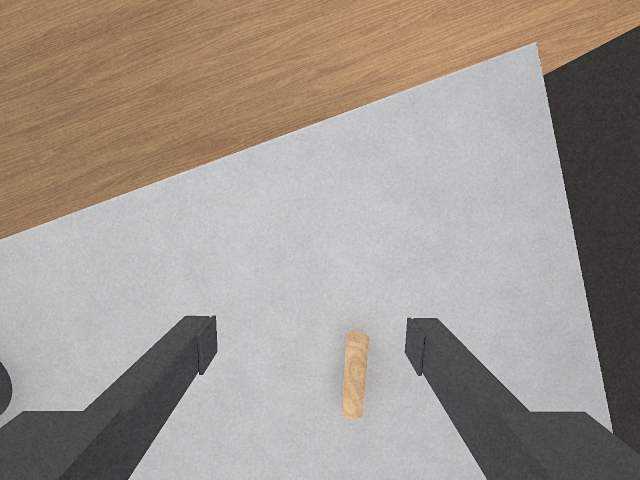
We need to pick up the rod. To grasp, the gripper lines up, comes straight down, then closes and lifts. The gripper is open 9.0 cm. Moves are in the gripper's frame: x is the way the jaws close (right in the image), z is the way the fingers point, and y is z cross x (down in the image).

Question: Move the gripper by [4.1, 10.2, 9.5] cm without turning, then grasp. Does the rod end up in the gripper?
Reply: No
